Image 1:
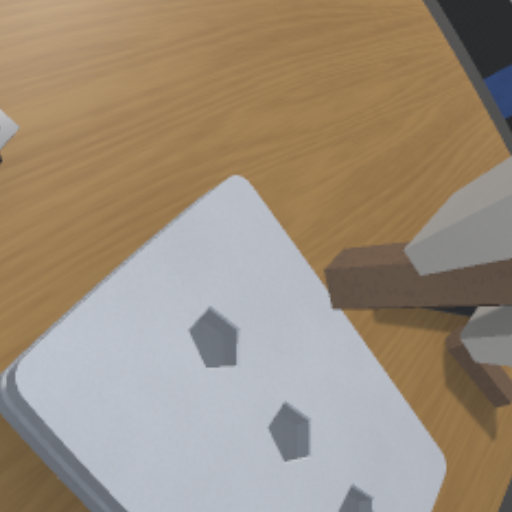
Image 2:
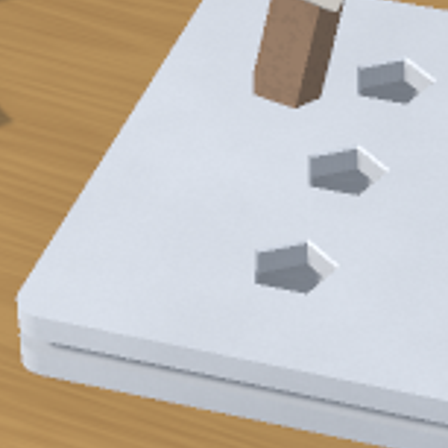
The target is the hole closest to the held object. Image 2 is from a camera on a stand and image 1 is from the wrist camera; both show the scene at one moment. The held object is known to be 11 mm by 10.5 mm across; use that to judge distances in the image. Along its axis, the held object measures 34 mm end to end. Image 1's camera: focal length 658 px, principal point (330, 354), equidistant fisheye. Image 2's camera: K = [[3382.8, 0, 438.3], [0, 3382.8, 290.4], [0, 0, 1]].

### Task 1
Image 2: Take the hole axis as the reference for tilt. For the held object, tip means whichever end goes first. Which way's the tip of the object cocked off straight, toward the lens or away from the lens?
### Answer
Toward

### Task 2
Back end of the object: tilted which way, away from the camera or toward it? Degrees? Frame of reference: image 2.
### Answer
Away from the camera, 10°

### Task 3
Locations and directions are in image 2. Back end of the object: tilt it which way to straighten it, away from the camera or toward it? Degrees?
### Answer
Toward the camera, 10°

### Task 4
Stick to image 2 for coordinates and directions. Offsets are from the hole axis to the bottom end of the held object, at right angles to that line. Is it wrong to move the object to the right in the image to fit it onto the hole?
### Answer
No

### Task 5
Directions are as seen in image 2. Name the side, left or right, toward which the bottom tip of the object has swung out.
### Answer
left
